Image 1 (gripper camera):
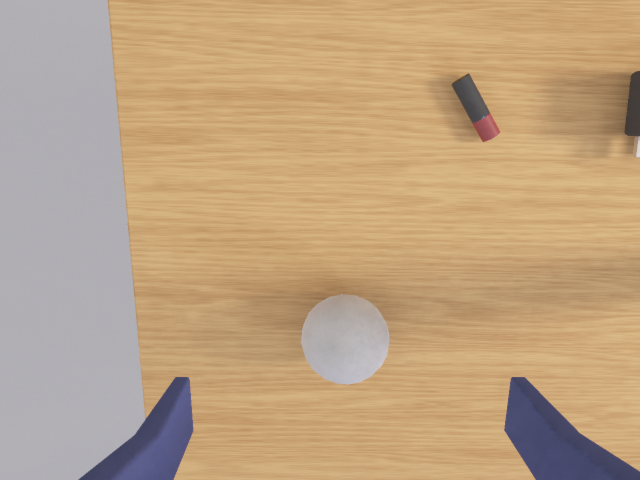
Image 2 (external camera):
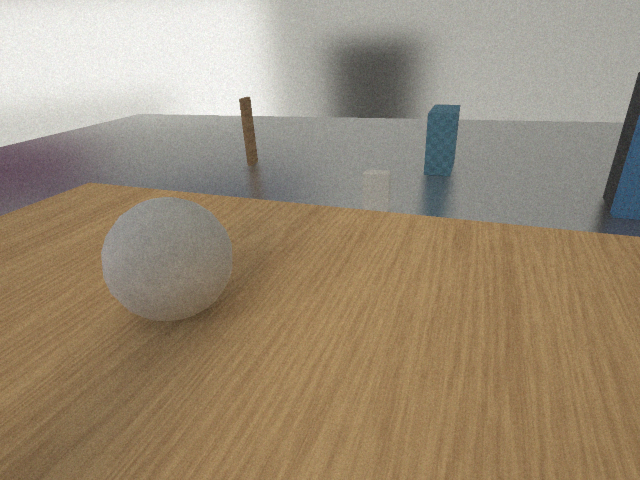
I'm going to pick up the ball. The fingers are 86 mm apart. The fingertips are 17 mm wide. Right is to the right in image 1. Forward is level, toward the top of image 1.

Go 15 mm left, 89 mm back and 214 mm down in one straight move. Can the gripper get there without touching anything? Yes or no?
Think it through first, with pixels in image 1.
Path of the gripper's tip: (350, 405) to (307, 338)
Height above the table: 244 mm to 31 mm
After 196 mm, a finger hits the ball at (370, 352).
Answer: No
